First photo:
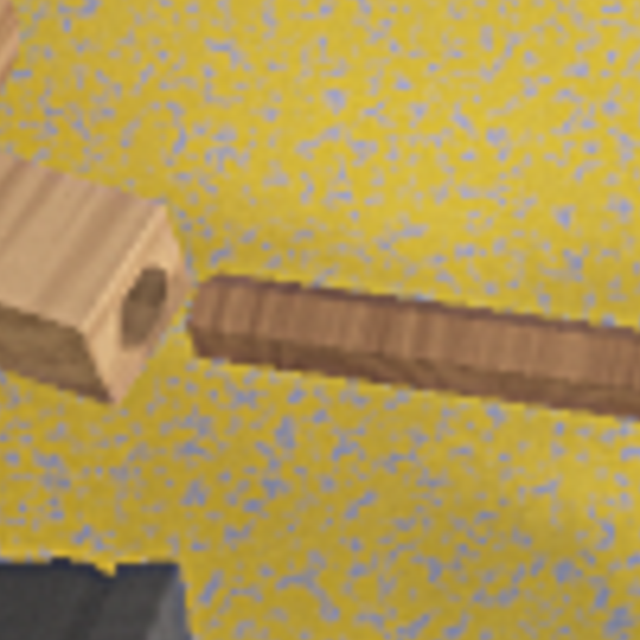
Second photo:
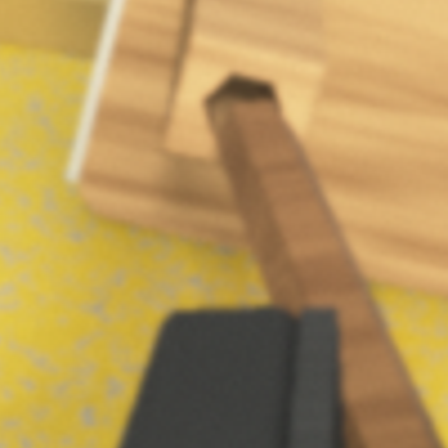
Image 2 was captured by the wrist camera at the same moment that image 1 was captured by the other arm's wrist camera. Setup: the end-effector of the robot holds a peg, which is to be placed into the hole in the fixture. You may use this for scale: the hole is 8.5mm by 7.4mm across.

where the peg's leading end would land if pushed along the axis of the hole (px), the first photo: (147, 295)
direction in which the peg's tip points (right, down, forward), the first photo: [-0.96, -0.10, 0.25]
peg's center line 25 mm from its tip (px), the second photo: (296, 238)

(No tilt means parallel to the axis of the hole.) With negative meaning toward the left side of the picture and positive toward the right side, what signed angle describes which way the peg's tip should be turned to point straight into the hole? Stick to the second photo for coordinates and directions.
+9°

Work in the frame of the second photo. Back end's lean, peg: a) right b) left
a

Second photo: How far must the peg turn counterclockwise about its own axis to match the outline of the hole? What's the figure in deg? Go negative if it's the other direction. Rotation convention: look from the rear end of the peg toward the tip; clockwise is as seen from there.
-19

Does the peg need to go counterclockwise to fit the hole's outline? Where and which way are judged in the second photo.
No
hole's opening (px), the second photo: (243, 111)
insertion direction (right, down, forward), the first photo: [-0.93, -0.26, 0.25]
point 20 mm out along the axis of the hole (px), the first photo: (348, 375)
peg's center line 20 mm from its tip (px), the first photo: (421, 344)

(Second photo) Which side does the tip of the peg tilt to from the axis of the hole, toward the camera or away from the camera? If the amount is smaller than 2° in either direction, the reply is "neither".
away

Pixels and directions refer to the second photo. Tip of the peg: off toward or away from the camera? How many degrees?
Away, 4°
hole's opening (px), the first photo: (142, 307)
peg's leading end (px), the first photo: (206, 314)
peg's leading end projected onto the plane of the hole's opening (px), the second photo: (255, 110)
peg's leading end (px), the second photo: (254, 134)
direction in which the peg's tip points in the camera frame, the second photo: [-0.22, -0.27, 0.94]
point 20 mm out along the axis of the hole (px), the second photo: (238, 200)
